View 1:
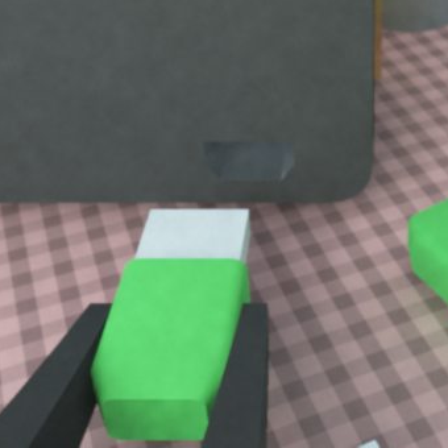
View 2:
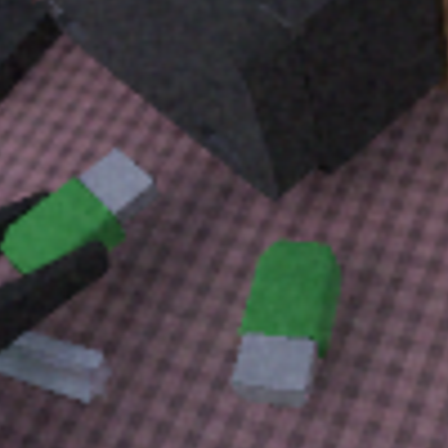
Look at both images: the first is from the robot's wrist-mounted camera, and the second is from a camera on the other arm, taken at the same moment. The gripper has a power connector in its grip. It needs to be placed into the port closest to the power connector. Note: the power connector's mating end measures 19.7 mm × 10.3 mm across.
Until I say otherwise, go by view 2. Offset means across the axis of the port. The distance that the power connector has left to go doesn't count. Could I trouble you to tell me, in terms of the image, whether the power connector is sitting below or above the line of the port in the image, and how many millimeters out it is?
Above, 5.6 mm
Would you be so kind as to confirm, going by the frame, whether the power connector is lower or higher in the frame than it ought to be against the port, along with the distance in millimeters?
Higher, 5.6 mm
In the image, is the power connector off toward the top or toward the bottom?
Top
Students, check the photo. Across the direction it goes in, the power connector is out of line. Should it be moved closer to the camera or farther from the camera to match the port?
Closer
